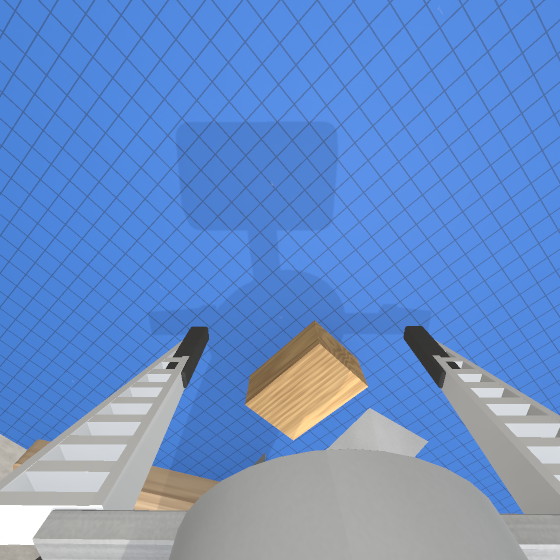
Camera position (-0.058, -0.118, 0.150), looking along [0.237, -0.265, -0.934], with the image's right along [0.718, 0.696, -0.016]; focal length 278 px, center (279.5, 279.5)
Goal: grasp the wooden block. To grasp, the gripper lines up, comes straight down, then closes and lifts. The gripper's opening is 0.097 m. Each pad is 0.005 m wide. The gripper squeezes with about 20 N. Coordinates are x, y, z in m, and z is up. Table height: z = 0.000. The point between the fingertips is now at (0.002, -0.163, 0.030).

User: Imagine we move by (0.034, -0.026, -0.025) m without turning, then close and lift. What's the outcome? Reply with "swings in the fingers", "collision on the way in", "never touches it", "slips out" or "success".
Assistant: success

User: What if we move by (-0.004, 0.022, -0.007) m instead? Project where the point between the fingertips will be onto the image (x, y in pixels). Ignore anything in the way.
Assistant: (330, 293)

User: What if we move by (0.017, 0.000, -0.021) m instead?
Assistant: (323, 331)
